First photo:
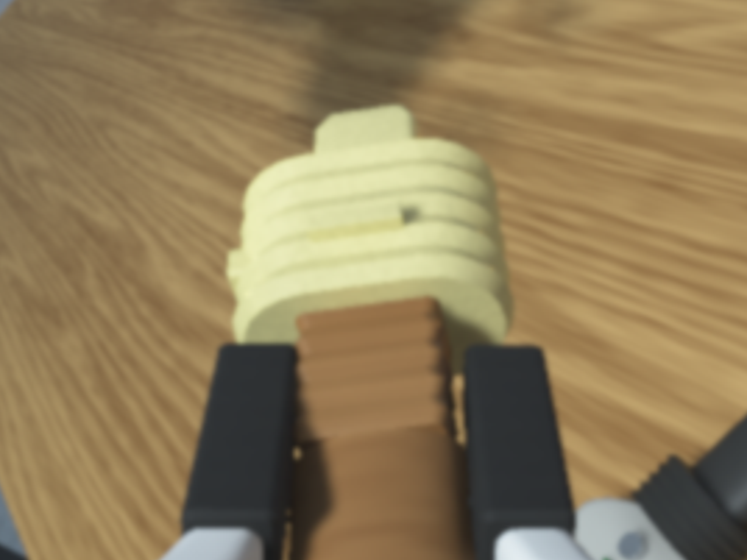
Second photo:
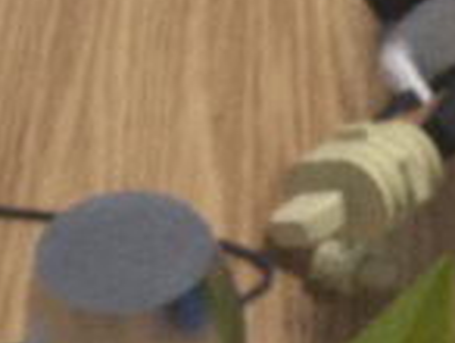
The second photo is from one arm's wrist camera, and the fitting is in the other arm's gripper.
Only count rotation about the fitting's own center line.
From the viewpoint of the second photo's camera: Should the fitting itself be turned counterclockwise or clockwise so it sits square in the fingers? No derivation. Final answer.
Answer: counterclockwise
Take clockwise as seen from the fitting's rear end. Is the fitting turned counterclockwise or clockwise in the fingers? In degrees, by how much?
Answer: counterclockwise, 10°
